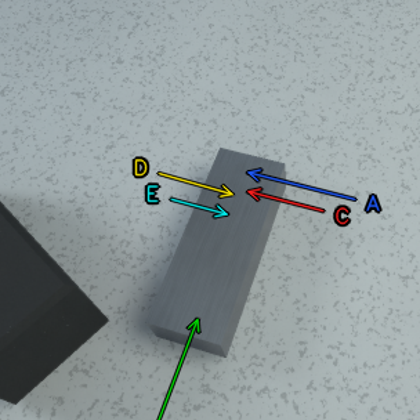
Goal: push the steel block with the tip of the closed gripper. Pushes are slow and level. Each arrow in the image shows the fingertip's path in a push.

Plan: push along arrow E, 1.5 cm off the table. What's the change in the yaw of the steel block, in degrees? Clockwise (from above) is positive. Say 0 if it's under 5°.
25
